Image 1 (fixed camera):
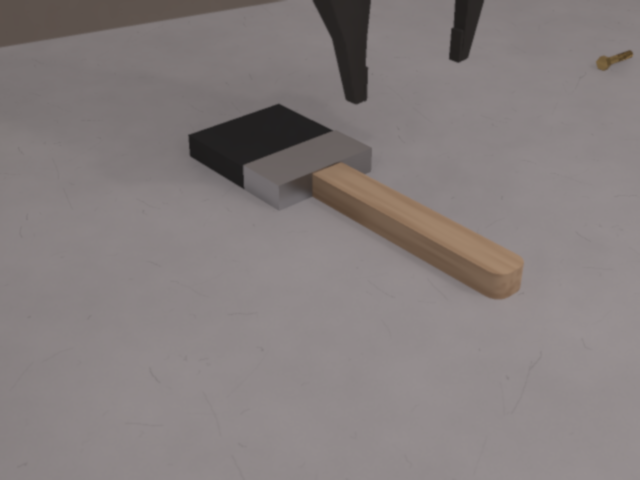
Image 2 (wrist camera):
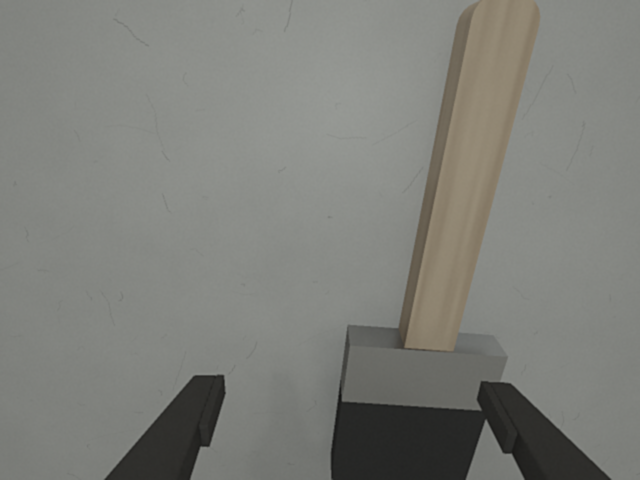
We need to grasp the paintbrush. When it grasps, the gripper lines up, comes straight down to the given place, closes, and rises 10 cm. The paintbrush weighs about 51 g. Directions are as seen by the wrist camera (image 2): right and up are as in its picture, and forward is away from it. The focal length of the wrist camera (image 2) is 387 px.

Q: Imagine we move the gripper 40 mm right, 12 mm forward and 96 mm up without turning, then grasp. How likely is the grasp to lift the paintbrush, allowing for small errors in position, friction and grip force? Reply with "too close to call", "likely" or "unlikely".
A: likely
